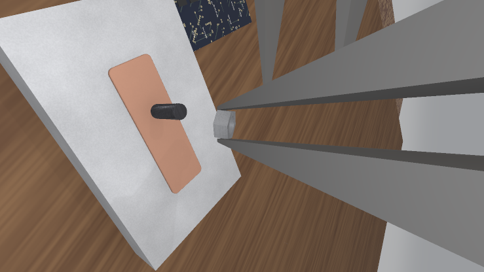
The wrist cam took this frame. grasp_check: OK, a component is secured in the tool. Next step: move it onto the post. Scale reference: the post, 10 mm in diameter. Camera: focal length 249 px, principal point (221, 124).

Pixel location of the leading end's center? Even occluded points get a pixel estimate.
(218, 123)
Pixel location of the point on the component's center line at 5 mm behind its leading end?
(226, 124)
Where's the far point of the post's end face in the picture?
(187, 112)
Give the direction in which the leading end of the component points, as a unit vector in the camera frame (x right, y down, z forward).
[-0.95, -0.14, 0.29]
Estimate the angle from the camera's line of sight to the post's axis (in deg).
36°
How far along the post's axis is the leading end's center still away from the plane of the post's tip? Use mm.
15 mm
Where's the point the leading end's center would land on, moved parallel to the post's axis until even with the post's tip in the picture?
(201, 122)
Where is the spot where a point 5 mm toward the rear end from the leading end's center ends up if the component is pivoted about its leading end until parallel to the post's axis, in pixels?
(224, 123)
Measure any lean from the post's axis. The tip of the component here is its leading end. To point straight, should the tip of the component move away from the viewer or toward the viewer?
away
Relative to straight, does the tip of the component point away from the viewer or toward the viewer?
toward
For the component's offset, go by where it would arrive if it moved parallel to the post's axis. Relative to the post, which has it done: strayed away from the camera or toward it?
away
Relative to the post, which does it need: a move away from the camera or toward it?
toward
